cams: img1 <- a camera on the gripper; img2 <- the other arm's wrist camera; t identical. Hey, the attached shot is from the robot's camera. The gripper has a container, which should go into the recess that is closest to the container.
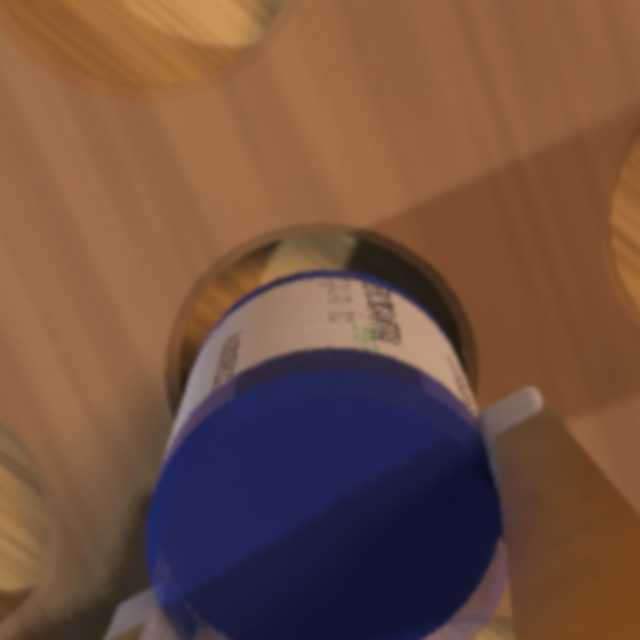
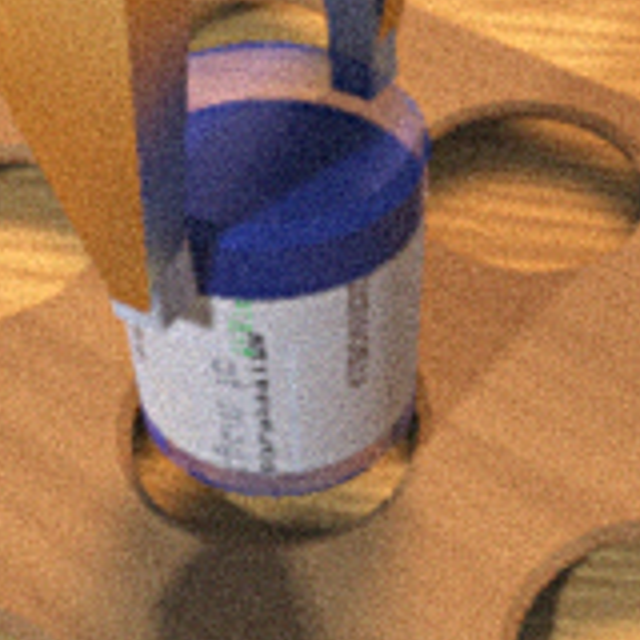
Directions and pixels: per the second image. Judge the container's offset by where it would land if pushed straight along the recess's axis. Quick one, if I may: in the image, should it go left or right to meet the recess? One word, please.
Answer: left
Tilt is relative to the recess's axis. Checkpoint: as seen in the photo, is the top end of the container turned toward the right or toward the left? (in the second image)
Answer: right
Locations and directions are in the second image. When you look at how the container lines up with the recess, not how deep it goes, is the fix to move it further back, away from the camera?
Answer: Yes
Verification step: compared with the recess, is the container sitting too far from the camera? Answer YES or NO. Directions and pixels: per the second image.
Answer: NO
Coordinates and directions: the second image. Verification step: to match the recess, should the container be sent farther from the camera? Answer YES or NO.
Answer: YES
